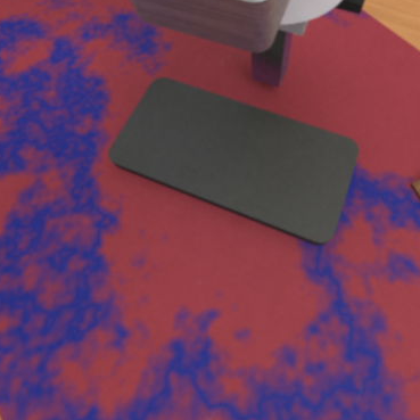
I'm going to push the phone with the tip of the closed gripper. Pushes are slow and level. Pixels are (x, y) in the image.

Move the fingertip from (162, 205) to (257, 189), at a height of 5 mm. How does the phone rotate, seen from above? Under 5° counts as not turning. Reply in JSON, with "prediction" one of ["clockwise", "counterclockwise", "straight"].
{"prediction": "counterclockwise"}

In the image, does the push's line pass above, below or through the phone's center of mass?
Below it

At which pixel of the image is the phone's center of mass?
(233, 153)
